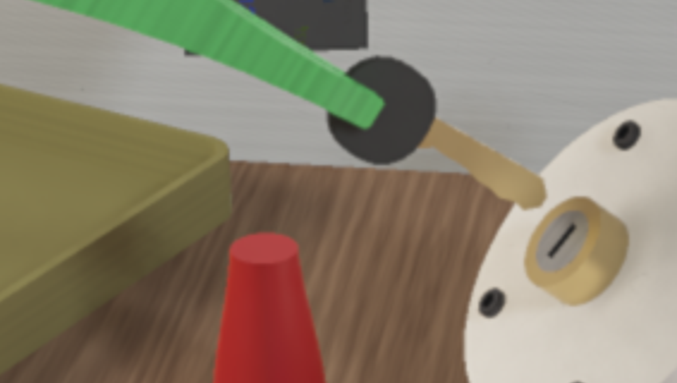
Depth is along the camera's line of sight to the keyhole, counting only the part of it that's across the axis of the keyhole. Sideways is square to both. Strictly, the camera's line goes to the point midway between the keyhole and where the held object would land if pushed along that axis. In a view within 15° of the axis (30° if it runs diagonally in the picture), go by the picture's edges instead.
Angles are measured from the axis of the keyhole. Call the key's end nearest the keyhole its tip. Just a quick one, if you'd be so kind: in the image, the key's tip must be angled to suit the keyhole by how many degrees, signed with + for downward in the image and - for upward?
+5°
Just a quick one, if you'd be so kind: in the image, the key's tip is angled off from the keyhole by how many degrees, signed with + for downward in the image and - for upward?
-5°
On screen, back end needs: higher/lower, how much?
Higher, 5°
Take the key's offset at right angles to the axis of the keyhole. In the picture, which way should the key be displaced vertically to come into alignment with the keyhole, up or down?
Down
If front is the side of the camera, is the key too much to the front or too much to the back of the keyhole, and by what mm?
Too much to the back, 6.9 mm.
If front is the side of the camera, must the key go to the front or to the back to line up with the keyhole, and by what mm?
To the front, 6.9 mm.
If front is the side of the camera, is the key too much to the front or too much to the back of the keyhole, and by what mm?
Too much to the back, 6.9 mm.
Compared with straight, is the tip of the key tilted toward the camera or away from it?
The tip is tilted 3° toward the camera.
